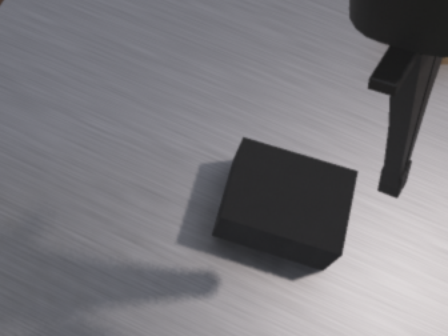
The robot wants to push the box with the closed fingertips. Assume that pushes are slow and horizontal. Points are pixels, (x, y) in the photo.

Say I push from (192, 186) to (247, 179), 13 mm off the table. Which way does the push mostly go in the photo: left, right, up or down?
right

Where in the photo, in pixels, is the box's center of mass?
(283, 204)

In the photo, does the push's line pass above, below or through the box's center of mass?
Above it

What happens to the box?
It slides, and turns clockwise by about 15° (seen from above).
